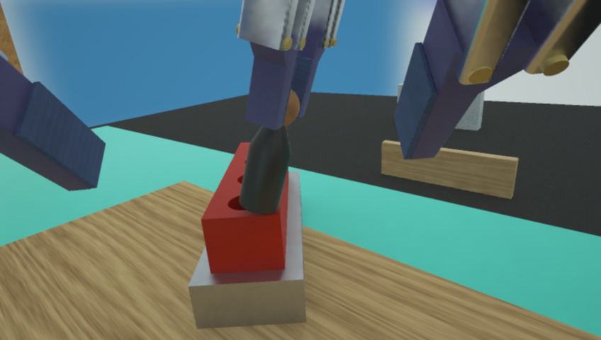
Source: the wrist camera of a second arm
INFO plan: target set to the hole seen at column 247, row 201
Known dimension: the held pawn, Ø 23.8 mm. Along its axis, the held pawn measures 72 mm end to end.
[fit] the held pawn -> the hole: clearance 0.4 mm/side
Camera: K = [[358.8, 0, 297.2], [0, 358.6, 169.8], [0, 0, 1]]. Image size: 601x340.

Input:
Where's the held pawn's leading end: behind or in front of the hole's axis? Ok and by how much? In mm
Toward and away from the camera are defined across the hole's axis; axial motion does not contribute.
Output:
in front, 14.5 mm

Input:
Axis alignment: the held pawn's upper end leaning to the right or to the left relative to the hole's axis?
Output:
right

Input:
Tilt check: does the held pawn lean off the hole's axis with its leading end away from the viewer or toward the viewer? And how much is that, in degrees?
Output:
away, 8°

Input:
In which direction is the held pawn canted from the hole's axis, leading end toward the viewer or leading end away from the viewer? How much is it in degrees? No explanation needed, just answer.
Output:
away, 8°

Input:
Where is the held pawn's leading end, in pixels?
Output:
[258, 203]

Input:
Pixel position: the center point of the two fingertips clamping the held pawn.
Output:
[277, 117]

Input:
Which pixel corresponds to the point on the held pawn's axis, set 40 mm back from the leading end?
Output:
[271, 142]

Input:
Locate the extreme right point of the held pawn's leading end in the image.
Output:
[277, 205]

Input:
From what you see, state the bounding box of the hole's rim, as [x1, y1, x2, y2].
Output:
[227, 193, 266, 210]

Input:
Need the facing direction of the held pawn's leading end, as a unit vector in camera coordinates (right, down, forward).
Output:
[-0.22, 0.88, 0.42]

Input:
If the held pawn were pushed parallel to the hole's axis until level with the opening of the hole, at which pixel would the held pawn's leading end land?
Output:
[259, 210]
